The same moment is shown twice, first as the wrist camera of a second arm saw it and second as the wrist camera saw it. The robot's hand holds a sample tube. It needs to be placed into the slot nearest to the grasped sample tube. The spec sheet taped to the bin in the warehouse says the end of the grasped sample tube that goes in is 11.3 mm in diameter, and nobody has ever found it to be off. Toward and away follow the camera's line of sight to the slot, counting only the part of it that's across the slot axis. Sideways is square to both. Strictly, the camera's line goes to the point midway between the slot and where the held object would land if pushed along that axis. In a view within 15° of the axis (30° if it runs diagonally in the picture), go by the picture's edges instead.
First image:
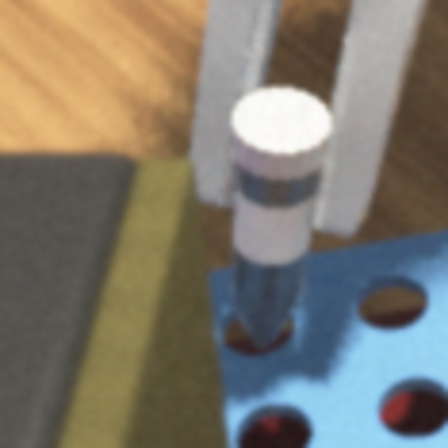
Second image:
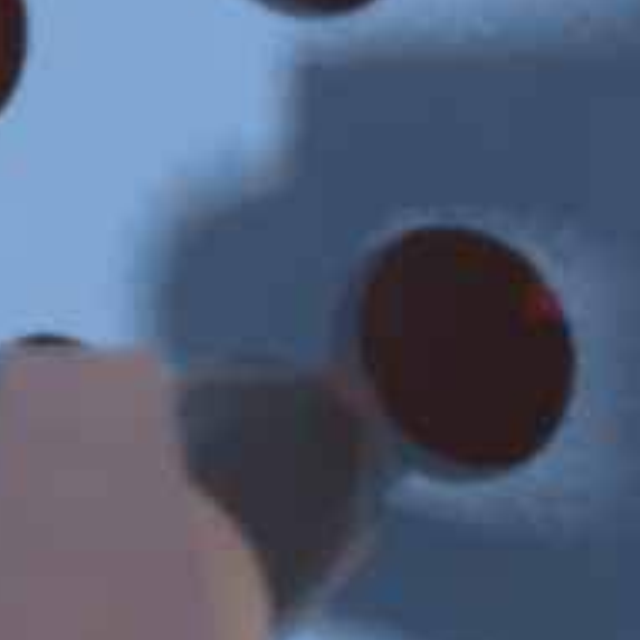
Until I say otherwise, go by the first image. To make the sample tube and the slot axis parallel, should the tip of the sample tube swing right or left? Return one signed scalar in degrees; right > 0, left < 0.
9

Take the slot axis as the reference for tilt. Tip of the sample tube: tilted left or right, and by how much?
Left by 9°

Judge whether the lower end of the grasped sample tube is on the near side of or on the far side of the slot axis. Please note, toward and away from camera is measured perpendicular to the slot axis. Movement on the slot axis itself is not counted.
Near side

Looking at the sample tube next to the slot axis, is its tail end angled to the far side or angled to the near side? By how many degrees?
1 degree to the far side

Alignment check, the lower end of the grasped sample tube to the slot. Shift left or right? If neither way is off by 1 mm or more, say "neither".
neither
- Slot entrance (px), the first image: (257, 326)
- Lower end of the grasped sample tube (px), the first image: (262, 341)
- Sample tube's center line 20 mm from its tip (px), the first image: (270, 249)
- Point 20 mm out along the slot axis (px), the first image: (244, 239)
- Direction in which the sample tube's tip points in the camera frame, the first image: [-0.15, 0.81, 0.57]
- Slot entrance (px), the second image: (450, 355)
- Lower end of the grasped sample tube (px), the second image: (348, 393)
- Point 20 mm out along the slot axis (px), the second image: (242, 457)
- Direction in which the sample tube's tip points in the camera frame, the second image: [0.46, -0.37, 0.81]
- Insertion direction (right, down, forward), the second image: [0.53, -0.23, 0.82]
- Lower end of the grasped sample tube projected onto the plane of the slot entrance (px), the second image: (364, 386)
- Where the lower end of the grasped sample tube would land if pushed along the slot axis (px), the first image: (263, 348)
